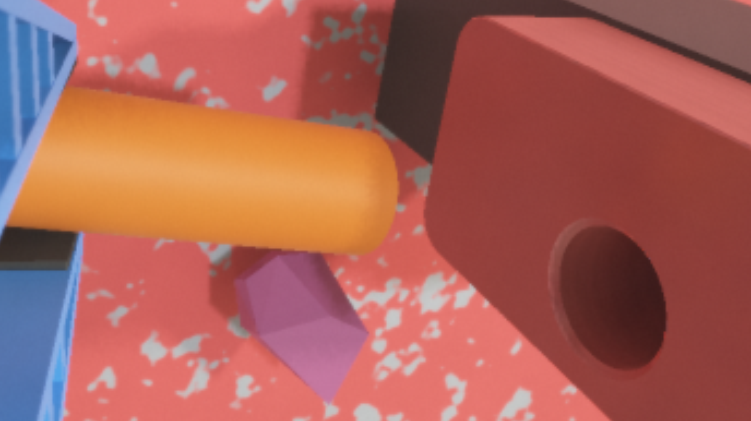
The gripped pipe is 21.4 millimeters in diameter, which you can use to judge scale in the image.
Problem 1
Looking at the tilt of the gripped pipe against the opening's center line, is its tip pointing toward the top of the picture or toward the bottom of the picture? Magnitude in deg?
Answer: 7.6° down
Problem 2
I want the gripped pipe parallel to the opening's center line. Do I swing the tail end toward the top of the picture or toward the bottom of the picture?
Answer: down
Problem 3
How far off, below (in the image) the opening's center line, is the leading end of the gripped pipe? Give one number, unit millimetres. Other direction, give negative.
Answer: -19.5
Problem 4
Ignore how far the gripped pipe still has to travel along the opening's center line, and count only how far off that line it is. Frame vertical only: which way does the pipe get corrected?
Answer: Toward the bottom
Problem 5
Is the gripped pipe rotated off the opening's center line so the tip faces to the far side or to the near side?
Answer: far side
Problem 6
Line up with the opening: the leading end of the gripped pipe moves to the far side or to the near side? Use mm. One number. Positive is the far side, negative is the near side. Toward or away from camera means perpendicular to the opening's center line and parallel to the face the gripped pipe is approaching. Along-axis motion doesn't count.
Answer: -21.5
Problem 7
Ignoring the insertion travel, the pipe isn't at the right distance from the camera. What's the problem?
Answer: It's too far from the camera.
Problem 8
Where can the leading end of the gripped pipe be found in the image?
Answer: [359, 192]
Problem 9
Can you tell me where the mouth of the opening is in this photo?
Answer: [602, 297]
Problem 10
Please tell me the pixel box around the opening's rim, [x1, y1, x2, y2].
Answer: [553, 226, 659, 371]
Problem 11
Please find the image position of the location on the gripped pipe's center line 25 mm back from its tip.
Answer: [230, 176]
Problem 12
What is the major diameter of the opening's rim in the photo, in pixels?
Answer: 150
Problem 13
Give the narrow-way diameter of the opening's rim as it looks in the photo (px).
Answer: 99
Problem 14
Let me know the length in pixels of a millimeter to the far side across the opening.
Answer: 4.7
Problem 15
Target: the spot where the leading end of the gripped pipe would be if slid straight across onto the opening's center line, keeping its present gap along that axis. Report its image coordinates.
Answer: [447, 313]
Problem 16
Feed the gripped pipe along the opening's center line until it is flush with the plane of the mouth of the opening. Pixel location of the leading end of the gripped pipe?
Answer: [495, 184]
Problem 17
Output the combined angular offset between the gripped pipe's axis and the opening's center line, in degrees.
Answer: 10.2
